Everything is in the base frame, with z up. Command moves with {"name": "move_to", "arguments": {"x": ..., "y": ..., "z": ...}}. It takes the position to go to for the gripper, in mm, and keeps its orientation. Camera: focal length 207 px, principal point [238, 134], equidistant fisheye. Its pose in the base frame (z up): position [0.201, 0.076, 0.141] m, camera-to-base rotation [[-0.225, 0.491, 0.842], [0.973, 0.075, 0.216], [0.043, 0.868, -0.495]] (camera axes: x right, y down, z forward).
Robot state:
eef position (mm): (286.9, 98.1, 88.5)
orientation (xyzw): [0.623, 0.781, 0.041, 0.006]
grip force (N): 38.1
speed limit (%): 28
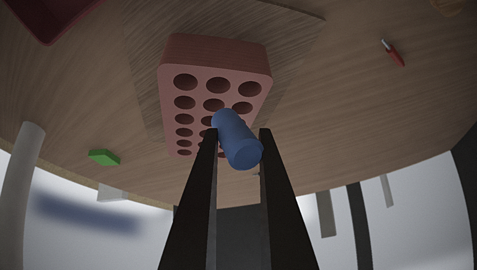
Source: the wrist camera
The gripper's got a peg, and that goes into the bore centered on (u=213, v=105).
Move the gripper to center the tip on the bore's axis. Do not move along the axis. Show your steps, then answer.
Now at (286.9, 98.1, 88.5)
Move by (25.6, -3.5, 0.0)
x: 286.9 + 25.6 = 312.5
y: 98.1 - 3.5 = 94.6
z: 88.5 + 0.0 = 88.5
Final answer: {"name": "move_to", "arguments": {"x": 312.5, "y": 94.6, "z": 88.5}}
